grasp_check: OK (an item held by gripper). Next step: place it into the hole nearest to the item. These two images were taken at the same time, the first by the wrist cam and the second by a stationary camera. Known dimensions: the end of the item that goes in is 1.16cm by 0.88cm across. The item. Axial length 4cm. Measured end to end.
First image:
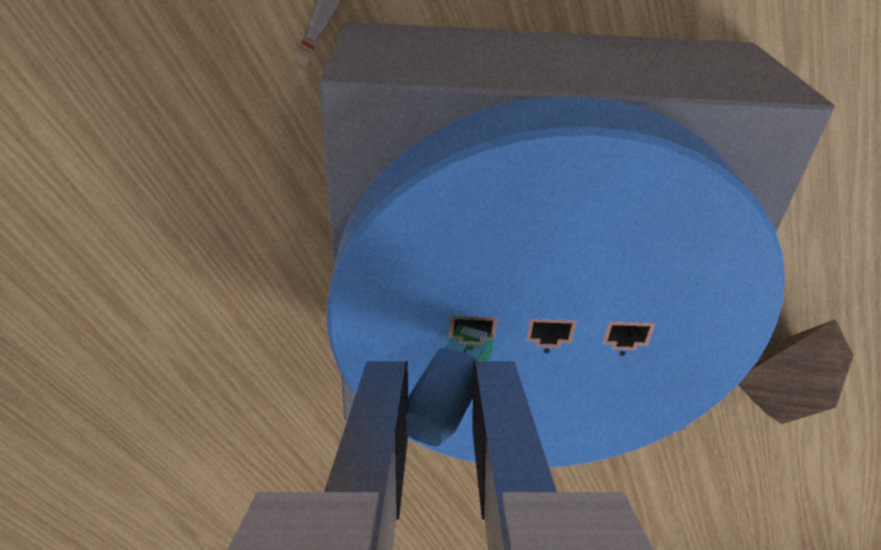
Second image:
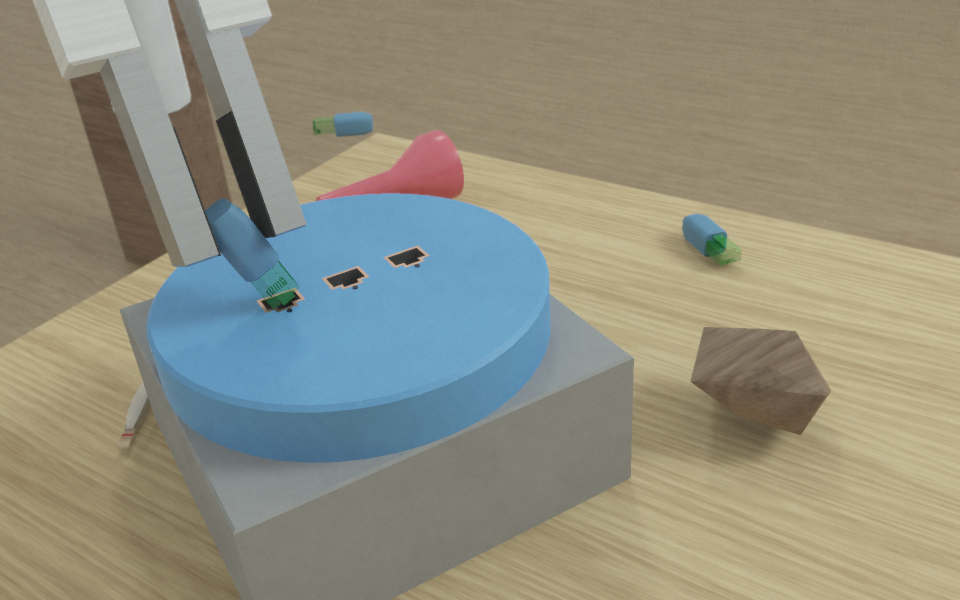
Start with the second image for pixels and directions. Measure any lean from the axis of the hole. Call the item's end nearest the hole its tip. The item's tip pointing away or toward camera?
away

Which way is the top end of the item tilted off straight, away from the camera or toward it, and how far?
Toward the camera, 4 degrees

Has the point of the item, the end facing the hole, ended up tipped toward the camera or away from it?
Away from it

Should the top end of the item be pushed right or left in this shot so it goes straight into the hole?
Right.

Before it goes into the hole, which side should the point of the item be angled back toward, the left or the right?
It should be angled back toward the left.

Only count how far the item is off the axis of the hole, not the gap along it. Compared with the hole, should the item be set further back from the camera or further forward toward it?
Further back

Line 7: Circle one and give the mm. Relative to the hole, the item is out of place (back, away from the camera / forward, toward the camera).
Forward, toward the camera, 1 mm

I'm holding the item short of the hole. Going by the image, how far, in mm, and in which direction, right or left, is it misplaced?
1 mm, right
